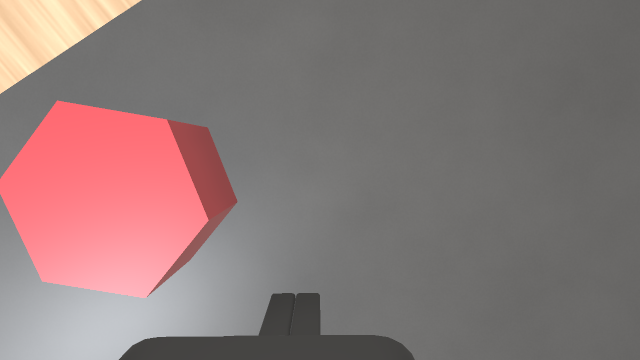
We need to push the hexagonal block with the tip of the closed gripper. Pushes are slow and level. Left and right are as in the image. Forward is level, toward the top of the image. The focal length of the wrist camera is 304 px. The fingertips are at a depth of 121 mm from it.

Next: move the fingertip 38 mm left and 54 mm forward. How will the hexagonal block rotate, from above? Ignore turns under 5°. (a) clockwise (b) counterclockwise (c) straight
b

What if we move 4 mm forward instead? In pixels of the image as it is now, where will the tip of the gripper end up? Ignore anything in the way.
(295, 301)

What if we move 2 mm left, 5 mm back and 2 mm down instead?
(291, 318)

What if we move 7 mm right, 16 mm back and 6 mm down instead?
(314, 339)

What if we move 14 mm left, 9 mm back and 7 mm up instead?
(258, 344)
